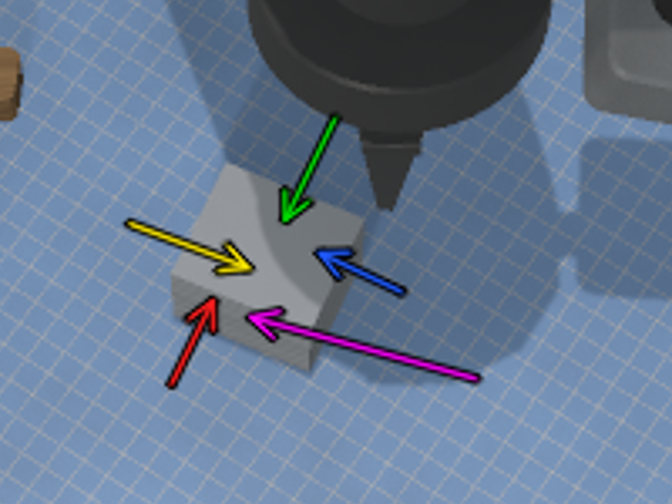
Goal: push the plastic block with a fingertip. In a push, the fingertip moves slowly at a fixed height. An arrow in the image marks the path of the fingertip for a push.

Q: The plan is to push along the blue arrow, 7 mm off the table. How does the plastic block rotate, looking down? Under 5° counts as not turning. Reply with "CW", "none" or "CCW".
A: CCW

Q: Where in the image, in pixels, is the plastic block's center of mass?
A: (268, 267)

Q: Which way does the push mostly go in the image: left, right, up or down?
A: left

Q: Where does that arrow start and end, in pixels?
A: From (401, 291) to (320, 253)
